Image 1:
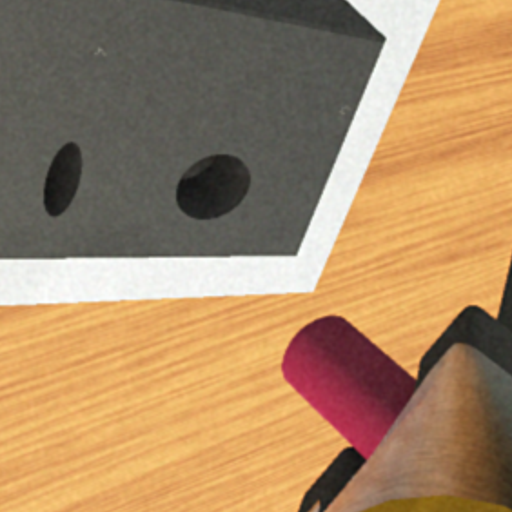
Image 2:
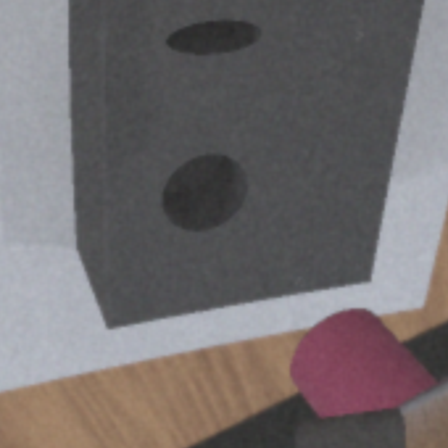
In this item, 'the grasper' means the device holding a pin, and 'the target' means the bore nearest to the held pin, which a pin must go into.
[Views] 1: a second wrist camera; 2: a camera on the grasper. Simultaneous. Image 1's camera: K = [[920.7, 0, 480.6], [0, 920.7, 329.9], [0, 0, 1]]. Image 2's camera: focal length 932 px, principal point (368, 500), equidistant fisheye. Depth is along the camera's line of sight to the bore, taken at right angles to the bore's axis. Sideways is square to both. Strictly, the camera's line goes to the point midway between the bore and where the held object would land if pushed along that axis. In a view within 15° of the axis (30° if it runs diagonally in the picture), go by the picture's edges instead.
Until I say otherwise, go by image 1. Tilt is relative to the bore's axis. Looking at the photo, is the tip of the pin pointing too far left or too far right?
It's pointing too far left.
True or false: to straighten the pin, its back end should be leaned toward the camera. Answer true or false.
false
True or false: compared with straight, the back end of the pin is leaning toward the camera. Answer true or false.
true
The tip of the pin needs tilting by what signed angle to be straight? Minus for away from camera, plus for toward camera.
+4°
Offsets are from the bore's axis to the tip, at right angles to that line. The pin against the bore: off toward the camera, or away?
toward the camera
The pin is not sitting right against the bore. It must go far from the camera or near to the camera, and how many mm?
Far from the camera, by 3 mm.
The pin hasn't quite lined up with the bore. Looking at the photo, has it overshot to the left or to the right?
It has overshot to the left.
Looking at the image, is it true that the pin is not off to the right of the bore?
Yes
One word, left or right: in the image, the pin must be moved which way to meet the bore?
right
